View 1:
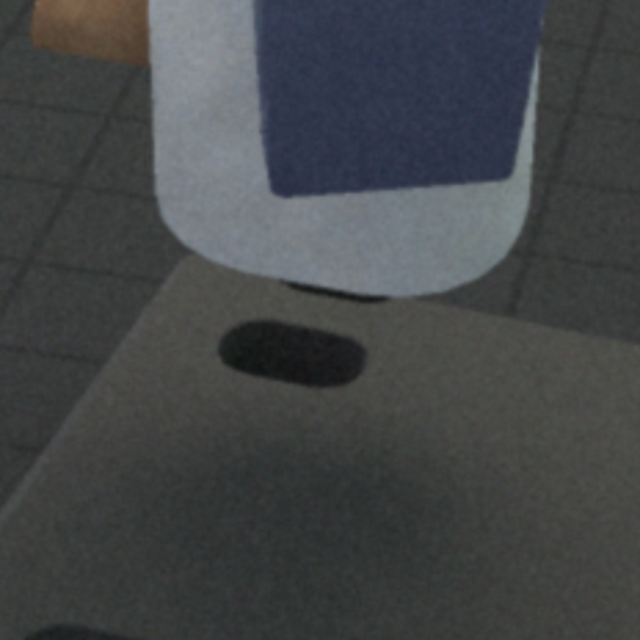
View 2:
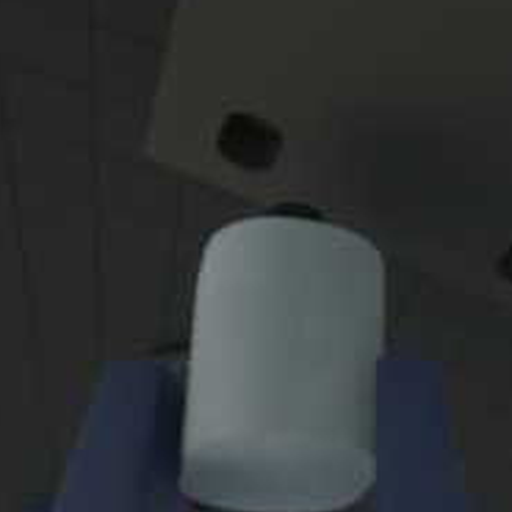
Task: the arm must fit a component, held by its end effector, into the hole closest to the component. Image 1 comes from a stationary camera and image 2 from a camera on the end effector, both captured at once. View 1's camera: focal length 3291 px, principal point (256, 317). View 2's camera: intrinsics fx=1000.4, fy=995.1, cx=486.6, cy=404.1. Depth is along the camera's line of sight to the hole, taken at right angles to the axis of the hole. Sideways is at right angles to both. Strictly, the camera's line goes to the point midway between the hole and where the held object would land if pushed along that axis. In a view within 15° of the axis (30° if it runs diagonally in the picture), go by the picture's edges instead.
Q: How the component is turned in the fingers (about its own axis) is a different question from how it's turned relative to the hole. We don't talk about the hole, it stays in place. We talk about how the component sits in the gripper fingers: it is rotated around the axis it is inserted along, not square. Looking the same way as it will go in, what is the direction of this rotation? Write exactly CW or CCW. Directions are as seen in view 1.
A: CW
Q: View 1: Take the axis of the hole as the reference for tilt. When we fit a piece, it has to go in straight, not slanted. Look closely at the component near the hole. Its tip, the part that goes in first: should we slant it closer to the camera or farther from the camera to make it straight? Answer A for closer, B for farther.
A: A
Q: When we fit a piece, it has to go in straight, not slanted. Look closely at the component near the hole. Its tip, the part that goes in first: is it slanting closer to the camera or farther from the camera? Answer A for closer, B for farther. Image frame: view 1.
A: B
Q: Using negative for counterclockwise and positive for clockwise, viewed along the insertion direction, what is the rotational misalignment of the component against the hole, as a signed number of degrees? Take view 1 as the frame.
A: -3.1°
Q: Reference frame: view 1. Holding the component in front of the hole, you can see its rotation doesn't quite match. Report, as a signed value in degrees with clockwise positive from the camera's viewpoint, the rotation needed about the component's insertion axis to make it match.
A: +3.1 degrees
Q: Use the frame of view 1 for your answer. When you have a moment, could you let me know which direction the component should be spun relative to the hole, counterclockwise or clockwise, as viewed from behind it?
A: Clockwise
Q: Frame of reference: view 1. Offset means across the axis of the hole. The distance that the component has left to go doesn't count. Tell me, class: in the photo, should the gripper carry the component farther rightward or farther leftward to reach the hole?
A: It should carry it farther leftward.
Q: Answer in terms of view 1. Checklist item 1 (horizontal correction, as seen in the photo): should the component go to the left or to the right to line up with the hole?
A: Left
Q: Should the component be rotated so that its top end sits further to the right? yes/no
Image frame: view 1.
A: yes
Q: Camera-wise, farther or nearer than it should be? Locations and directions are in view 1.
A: Nearer
